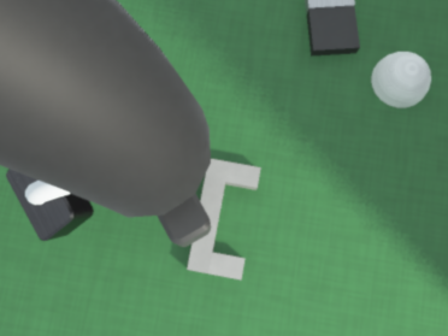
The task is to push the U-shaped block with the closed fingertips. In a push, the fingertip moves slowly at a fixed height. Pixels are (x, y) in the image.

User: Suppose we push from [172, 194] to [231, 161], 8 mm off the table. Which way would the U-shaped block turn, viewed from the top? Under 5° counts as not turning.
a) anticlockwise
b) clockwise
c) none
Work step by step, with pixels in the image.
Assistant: In the image, it goes mostly right.
The center of mass is at [218, 217].
The push's line passes above the center of mass.
Pushing right, above the center of mass, turns it clockwise.
Answer: b
